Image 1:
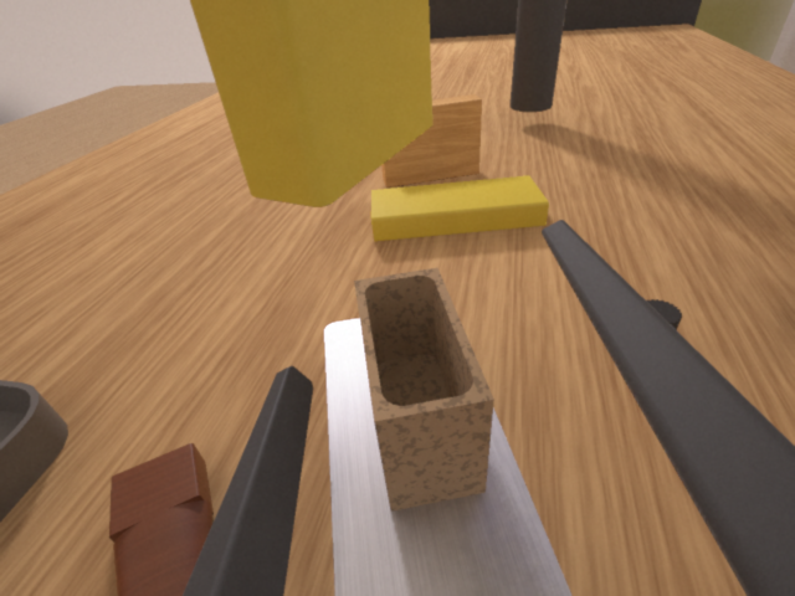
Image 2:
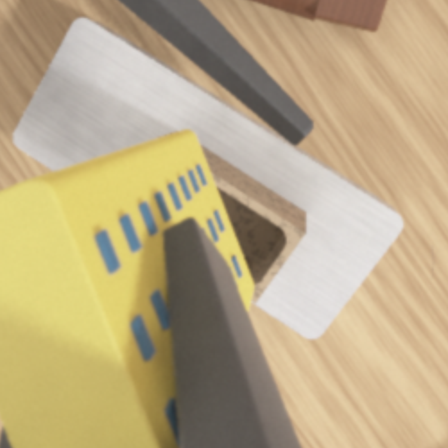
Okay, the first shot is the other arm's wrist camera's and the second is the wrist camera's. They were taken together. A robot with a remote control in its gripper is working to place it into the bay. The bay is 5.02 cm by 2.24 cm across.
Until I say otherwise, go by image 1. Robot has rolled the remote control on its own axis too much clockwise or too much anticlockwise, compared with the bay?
clockwise
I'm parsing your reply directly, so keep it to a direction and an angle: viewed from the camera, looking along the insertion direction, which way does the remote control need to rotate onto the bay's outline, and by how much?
counterclockwise 36°
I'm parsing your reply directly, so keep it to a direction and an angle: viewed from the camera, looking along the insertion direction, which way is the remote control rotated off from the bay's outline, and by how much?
clockwise 36°
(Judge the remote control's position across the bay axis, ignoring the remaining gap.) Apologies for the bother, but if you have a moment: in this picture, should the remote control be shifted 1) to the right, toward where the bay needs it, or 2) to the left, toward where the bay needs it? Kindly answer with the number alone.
1
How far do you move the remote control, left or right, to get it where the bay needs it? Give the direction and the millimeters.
9 mm right
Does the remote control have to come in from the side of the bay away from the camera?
No
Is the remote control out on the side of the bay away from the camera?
No
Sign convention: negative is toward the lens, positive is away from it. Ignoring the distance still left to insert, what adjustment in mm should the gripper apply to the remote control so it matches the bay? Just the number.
2
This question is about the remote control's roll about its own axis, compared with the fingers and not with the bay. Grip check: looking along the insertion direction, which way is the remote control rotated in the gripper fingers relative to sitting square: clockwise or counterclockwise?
Clockwise
